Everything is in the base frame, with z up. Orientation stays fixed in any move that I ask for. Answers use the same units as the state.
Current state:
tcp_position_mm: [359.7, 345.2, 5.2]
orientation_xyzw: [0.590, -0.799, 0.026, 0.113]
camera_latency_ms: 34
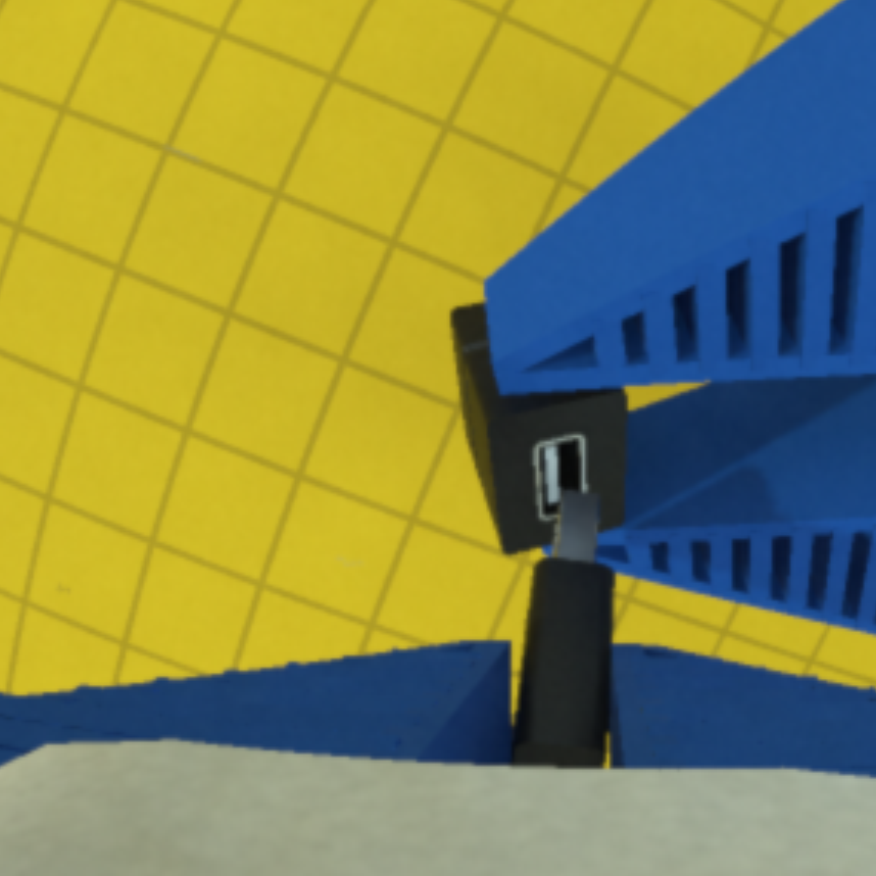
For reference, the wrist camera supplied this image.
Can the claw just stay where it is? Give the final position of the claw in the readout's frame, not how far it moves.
[359.7, 345.2, 5.2]
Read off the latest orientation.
[0.590, -0.799, 0.026, 0.113]
